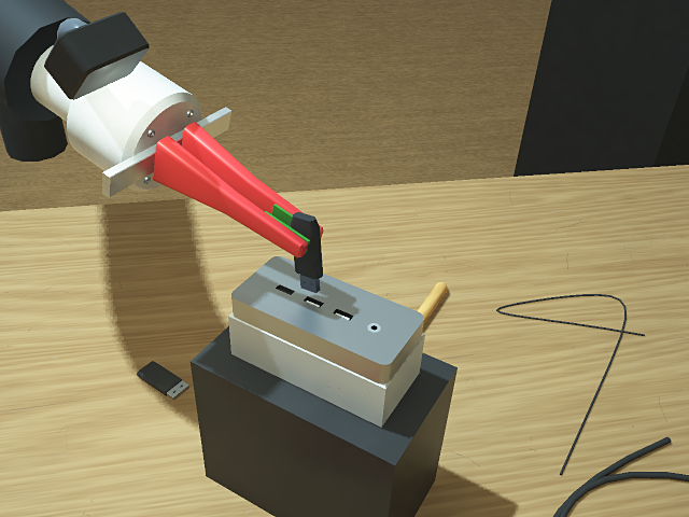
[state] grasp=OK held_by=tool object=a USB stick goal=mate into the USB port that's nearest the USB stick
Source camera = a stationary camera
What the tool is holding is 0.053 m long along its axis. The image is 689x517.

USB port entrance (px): (313, 301)
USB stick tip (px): (310, 289)
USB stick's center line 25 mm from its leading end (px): (307, 256)
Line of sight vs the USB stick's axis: 53°
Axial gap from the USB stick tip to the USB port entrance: 8.5 mm
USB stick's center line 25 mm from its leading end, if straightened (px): (310, 257)
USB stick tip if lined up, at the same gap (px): (313, 291)
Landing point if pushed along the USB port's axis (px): (310, 299)
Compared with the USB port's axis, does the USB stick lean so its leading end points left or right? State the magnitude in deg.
5° right
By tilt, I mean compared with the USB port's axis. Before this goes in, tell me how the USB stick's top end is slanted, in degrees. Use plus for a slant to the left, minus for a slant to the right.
+5°
